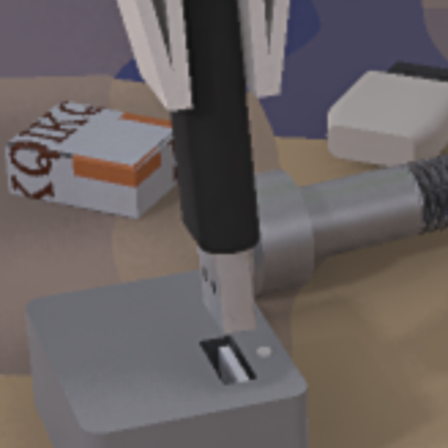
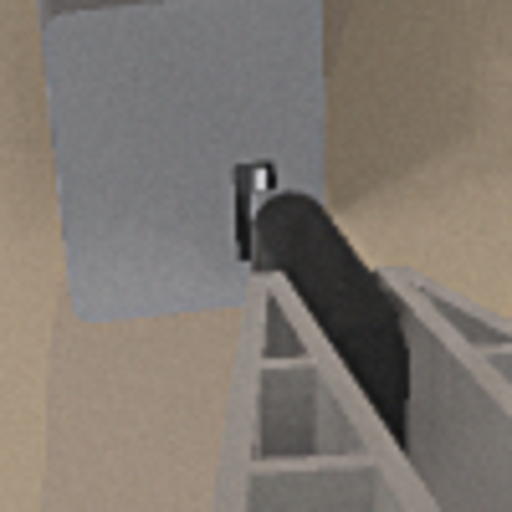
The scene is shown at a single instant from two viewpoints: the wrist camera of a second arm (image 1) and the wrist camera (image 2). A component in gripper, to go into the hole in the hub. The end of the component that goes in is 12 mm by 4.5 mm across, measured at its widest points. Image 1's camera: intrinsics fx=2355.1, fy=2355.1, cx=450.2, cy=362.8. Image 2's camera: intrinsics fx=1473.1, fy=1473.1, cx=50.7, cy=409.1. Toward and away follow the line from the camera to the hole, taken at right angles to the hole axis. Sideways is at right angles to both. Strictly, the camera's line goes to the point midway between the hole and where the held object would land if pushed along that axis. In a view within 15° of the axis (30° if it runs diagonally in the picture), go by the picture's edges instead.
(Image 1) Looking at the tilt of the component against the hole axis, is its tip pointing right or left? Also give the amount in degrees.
Right, 3°

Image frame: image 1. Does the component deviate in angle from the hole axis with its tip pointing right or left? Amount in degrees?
Right, 3°

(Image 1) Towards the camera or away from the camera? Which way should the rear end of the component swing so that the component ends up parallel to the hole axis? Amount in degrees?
Towards, 8°

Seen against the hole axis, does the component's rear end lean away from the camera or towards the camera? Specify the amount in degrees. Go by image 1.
Away, 8°

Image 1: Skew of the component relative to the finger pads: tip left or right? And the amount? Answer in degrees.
0°
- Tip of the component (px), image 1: (230, 317)
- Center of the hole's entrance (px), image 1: (227, 359)
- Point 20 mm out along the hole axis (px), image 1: (221, 229)
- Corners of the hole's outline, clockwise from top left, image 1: (198, 341), (231, 335), (257, 378), (223, 385)
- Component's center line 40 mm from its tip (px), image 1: (199, 26)
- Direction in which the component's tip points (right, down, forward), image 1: [0.06, 0.91, 0.40]
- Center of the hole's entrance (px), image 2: (255, 211)
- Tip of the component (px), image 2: (270, 240)
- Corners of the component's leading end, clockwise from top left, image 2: (250, 189), (290, 187), (290, 289), (251, 292)
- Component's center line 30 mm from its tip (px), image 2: (320, 329)
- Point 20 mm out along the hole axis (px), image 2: (288, 286)
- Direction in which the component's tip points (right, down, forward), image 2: [-0.02, -0.38, 0.92]
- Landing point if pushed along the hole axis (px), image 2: (259, 216)
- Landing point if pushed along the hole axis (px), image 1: (232, 361)
